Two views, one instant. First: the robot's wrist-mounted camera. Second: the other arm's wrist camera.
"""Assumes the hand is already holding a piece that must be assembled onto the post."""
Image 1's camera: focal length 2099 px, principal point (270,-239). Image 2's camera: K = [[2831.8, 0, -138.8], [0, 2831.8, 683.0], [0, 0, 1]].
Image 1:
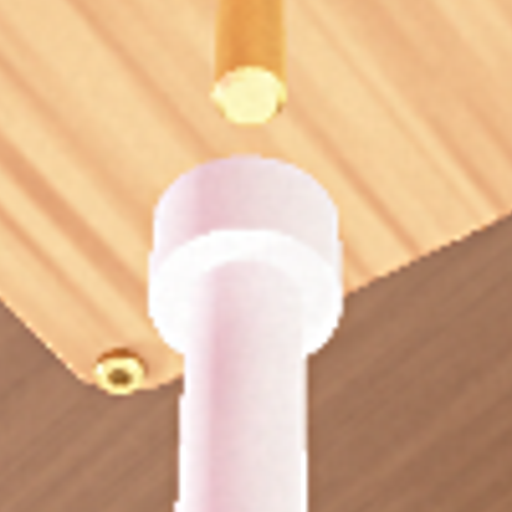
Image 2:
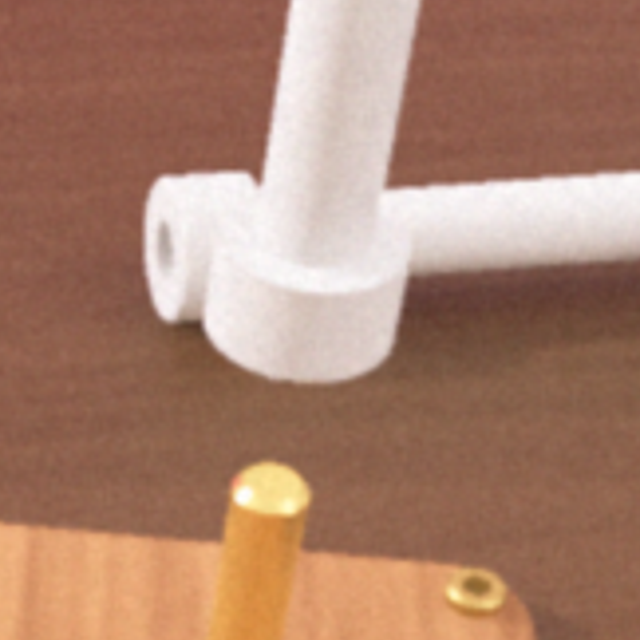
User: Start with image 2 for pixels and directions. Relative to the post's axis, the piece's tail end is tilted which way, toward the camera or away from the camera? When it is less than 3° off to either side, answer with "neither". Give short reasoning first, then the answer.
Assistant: If it were straight, the piece would be seen about 55° from end-on
It's seen about 55° from end-on
Its tail end leans 55 - 55 = 0°
Answer: neither
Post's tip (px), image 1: (249,102)
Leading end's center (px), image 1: (246,225)
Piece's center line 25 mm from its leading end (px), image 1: (242,473)
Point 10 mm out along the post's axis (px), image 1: (248,180)
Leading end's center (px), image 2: (298,328)
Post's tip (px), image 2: (272,482)
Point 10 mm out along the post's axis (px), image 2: (289,383)
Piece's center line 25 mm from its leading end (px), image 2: (348,43)
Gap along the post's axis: 15.3 mm
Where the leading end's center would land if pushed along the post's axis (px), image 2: (271,482)
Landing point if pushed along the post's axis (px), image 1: (248,102)
